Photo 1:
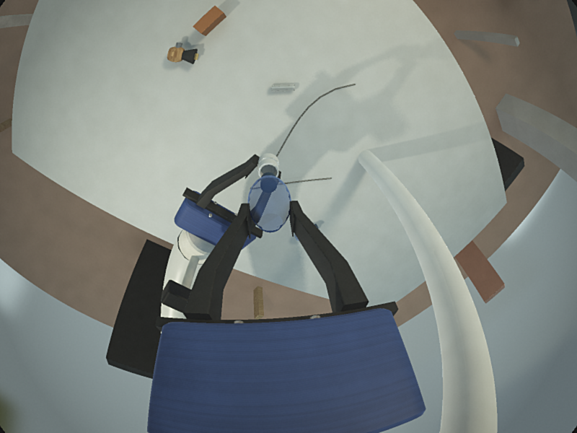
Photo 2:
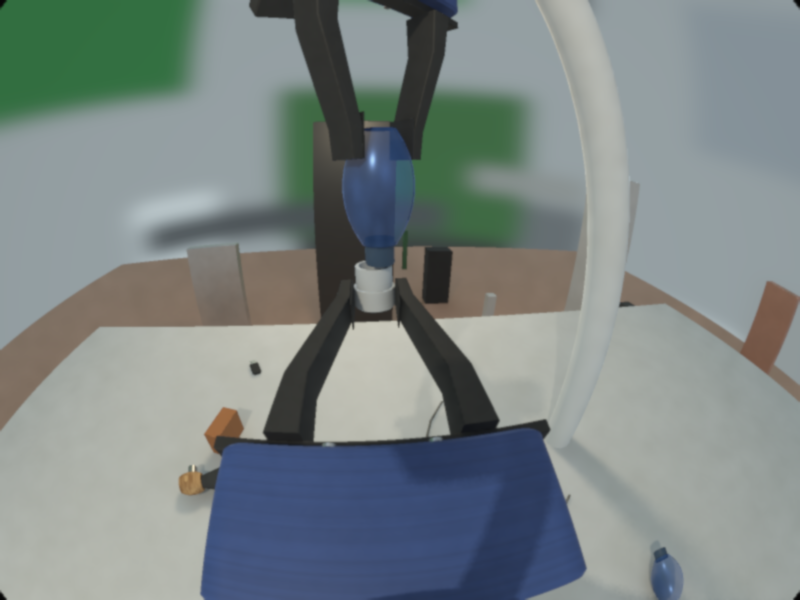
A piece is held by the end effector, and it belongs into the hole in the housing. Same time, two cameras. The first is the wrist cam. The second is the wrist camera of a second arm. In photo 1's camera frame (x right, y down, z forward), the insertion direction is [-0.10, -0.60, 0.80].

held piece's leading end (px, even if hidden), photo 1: (268, 179)
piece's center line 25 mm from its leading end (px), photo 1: (269, 191)
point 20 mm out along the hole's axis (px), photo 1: (269, 181)
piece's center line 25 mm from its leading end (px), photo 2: (379, 217)
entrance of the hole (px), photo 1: (268, 172)
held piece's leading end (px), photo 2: (380, 263)
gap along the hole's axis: 2.3 mm
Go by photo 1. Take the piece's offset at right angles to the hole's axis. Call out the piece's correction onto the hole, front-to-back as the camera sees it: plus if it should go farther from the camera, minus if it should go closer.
-6.2 mm
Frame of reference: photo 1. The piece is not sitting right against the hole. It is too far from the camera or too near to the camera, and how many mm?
Too far from the camera, by 6.2 mm.
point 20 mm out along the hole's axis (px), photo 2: (372, 229)
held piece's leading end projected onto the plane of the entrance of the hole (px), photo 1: (268, 177)
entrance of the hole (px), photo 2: (373, 264)
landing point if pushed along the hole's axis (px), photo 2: (380, 267)
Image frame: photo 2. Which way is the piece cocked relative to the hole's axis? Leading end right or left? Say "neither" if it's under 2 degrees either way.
neither
